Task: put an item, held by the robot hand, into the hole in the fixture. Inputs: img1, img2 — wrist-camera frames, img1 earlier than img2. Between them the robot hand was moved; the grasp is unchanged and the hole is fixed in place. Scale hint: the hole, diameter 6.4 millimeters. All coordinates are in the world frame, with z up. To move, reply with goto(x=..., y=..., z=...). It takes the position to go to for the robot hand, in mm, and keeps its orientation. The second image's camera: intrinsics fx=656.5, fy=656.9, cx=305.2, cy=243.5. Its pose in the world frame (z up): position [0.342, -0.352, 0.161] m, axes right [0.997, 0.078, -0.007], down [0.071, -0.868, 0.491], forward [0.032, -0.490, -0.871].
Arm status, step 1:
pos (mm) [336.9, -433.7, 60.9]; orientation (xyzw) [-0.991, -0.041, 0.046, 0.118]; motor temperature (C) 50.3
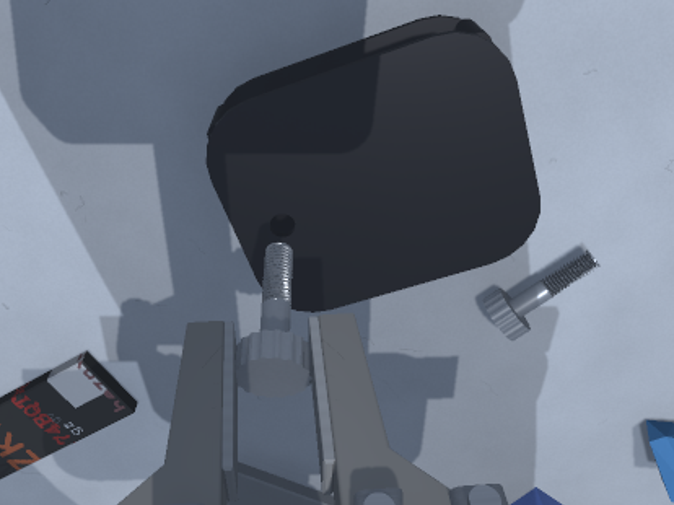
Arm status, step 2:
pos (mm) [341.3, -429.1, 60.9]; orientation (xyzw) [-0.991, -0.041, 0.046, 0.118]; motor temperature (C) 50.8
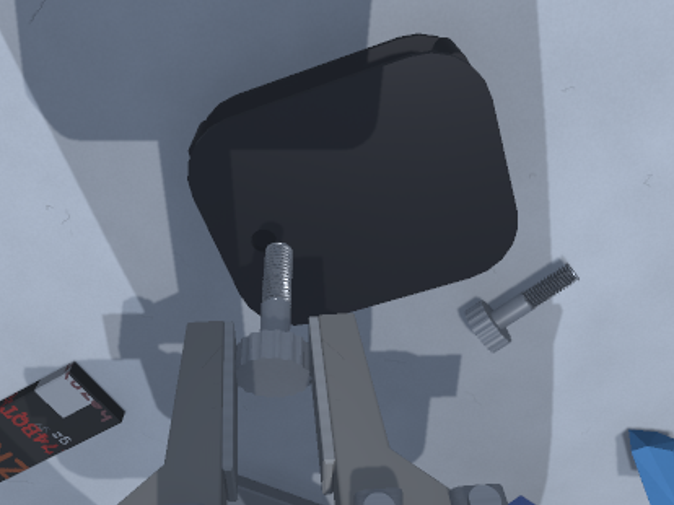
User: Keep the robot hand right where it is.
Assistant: goto(x=341.3, y=-429.1, z=60.9)
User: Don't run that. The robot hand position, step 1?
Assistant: [336.9, -433.7, 60.9]
